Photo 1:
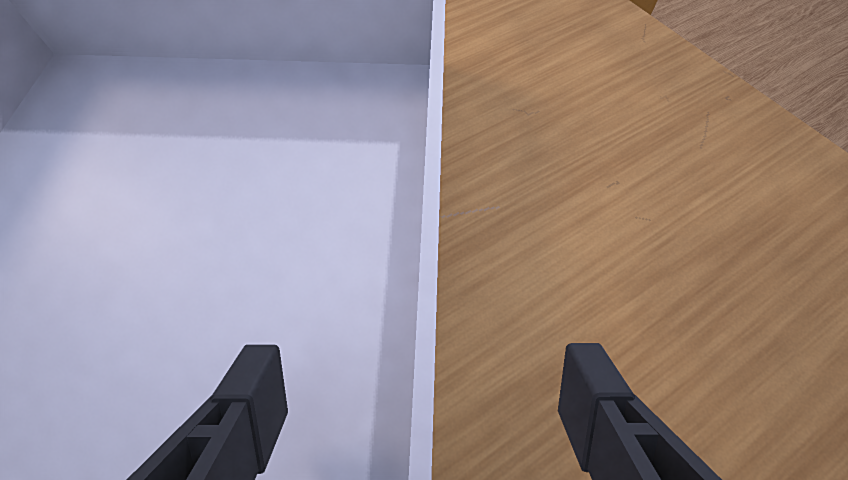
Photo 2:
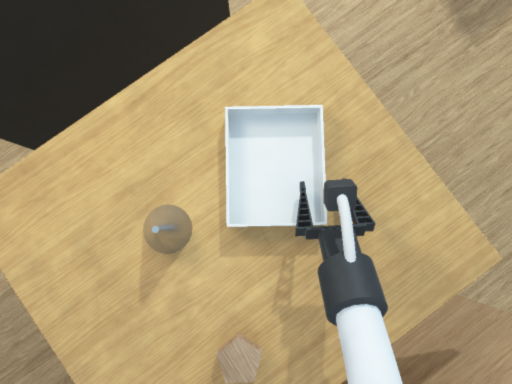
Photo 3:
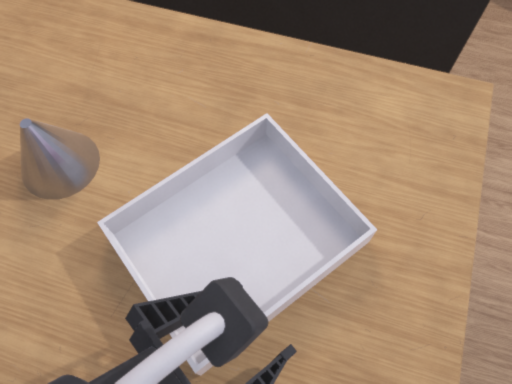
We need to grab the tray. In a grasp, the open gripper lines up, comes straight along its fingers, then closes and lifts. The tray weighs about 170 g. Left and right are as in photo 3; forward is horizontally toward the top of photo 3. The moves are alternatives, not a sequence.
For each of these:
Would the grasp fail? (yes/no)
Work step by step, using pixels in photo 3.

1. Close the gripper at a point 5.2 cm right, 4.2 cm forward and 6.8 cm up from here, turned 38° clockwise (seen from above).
Open fingertips: (324, 210) and (332, 288)
Their height above the table: 8.9 cm
Way in: clear.
Between the pads: nothing. They close 10.5 cm to the side of it.
Answer: yes

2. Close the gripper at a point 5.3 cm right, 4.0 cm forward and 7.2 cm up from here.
Open fingertips: (302, 219) and (360, 279)
Their height above the table: 9.3 cm
Way in: clear.
Between the pads: nothing. They close 6.8 cm to the side of it.
Answer: yes

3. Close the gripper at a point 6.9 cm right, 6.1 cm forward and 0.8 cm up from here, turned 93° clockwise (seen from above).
Open fingertips: (310, 269) and (362, 229)
Their height above the table: 2.9 cm
Way in: a finger hits the tray at (350, 207).
Answer: yes

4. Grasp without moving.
Open fingertips: (238, 292) and (285, 349)
Their height above the table: 2.1 cm
Way in: clear.
The fingers overlap it by 3.0 cm from their tips.
Width at the pads: 0.4 cm
Once gripped, the pads press on it head-on.
Weight: about 170 g
Center of mass: (237, 235)
The pads can hold that.
Answer: no

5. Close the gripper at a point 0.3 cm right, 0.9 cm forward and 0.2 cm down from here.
Open fingertips: (242, 283) and (288, 338)
Their height above the table: 1.9 cm
Way in: clear.
The fingers overlap it by 3.4 cm from their tips.
Width at the pads: 0.4 cm
Once gripped, the pads press on it head-on.
Weight: about 170 g
Center of mass: (237, 235)
The pads can hold that.
Answer: no

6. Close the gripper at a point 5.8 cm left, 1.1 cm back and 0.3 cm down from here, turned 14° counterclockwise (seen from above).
Open fingertips: (166, 313) and (222, 357)
Their height above the table: 1.8 cm
Way in: a finger hits the tray at (157, 313).
Answer: yes
